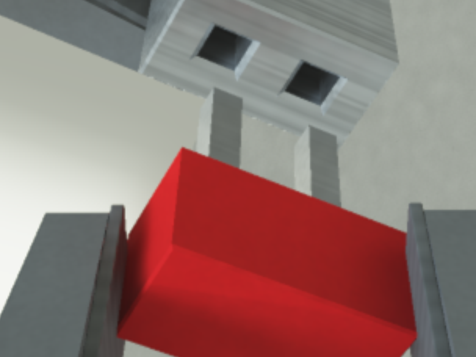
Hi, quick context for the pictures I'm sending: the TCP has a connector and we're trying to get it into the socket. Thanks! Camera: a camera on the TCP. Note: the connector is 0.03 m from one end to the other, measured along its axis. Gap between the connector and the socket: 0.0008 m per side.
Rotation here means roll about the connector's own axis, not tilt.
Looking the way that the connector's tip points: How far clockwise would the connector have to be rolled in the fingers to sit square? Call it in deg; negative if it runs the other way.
-27.0
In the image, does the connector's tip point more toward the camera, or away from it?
away
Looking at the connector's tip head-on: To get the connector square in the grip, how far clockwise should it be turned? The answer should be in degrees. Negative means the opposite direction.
27.0
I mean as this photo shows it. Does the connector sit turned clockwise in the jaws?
yes
